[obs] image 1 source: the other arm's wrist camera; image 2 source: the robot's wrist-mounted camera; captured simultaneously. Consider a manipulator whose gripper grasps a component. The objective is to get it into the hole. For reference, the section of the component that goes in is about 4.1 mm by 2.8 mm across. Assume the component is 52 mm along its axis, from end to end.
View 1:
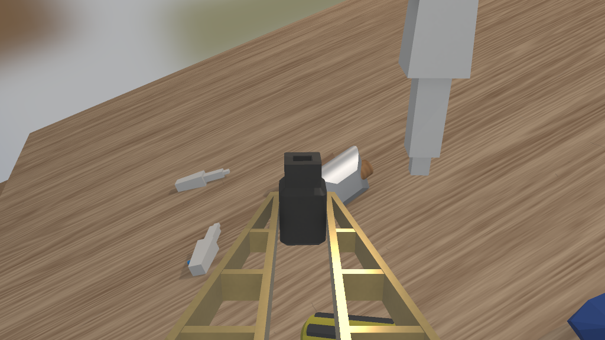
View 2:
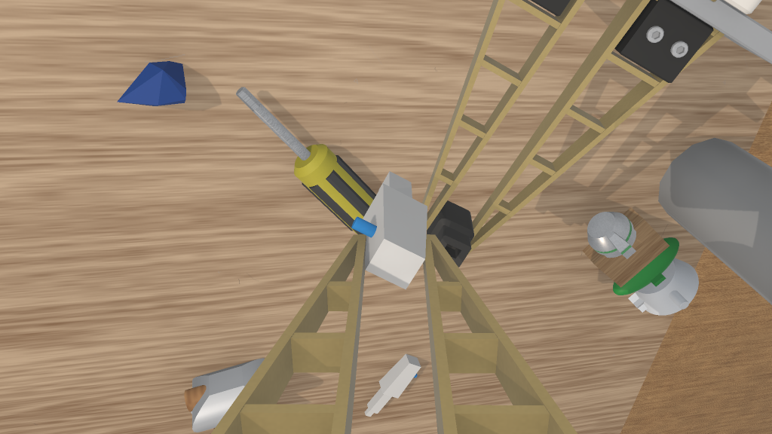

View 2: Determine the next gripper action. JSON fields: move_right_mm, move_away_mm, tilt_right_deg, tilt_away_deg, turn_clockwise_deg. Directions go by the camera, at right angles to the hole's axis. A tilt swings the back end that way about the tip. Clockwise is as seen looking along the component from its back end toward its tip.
{"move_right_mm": 16.1, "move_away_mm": 25.1, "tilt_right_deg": -2, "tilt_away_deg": 4, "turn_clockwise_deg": -2}

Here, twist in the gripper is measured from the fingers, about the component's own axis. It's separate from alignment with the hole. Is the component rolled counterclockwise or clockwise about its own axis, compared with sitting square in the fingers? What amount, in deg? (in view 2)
28.7° clockwise
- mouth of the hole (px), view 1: (302, 158)
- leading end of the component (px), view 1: (418, 172)
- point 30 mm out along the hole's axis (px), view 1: (302, 39)
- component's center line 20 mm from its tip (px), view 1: (429, 89)
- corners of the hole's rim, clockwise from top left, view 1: (293, 155), (311, 155), (312, 160), (293, 160)
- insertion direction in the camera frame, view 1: [0.00, 0.91, 0.42]
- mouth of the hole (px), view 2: (451, 251)
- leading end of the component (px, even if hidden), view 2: (394, 179)
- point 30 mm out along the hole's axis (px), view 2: (457, 310)
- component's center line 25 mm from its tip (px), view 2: (395, 213)
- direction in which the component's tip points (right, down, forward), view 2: [0.01, -0.39, 0.92]
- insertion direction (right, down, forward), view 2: [0.05, -0.45, 0.89]
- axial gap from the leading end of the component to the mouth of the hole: 2.1 mm
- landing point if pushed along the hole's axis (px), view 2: (395, 176)
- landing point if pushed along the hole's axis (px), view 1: (417, 180)

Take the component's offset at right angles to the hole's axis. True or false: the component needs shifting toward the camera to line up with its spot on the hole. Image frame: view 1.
False

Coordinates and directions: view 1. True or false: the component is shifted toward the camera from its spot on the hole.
True
